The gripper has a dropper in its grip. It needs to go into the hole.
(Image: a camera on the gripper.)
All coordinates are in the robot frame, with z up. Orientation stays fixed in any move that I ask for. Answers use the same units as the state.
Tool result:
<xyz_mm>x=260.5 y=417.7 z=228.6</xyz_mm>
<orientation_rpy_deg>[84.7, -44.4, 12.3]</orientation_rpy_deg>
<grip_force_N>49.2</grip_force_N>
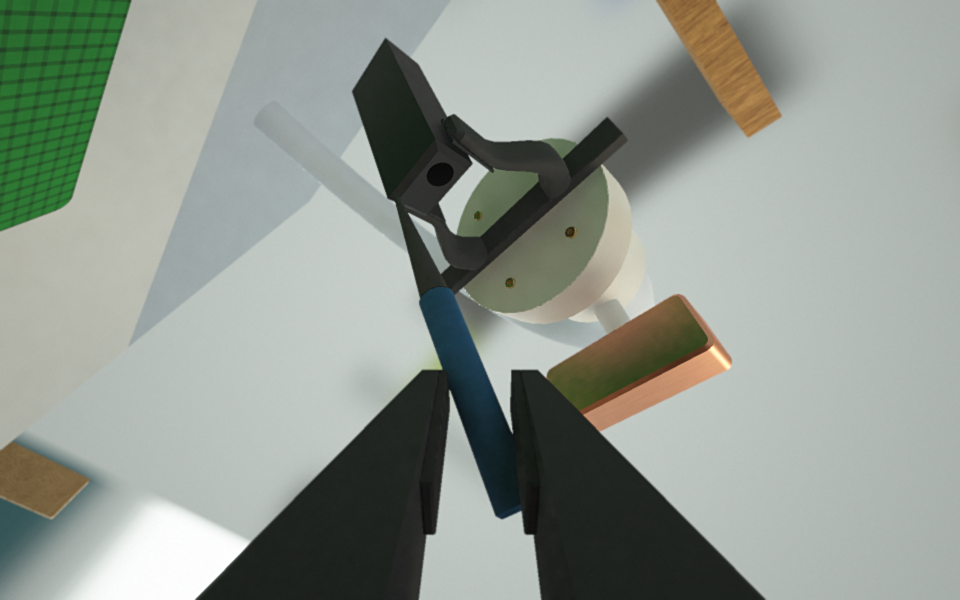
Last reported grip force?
49.2 N
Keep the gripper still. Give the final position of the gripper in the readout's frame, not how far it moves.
x=260.5 y=417.7 z=228.6
